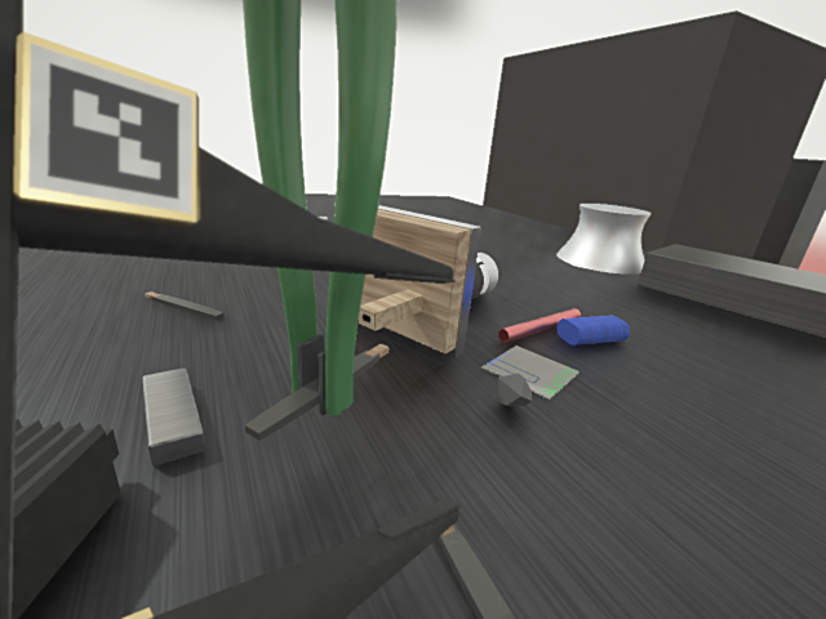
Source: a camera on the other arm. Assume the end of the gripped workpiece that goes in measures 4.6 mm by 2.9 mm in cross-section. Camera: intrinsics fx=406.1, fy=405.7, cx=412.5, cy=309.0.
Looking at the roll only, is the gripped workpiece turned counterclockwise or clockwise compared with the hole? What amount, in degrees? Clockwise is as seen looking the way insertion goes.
Unclear from this view: somewhere between 6.0° clockwise and 40.0° counterclockwise. I'd look again from closer, or from another side.
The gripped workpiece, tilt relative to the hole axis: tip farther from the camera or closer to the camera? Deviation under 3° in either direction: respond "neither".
farther
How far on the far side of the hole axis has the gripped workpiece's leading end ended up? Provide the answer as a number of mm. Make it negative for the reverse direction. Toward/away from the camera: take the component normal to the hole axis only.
-22.2
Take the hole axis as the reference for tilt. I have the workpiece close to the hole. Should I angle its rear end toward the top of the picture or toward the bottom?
Top
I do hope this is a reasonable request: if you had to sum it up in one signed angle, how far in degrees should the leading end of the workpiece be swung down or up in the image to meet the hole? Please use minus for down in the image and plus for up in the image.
-4.5°
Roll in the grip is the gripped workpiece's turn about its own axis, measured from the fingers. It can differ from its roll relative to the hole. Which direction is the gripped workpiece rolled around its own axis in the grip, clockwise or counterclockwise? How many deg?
Hard to tell from this view: somewhere between 11.0° clockwise and 35.0° counterclockwise. I'd look again from closer, or from another side.
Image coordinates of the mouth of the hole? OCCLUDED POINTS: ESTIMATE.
(366, 318)
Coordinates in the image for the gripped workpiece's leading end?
(384, 348)
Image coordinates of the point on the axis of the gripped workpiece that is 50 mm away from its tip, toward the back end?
(286, 410)
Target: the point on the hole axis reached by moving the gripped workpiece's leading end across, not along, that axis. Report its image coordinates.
(338, 329)
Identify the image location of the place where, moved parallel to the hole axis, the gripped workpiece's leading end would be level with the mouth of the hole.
(411, 335)
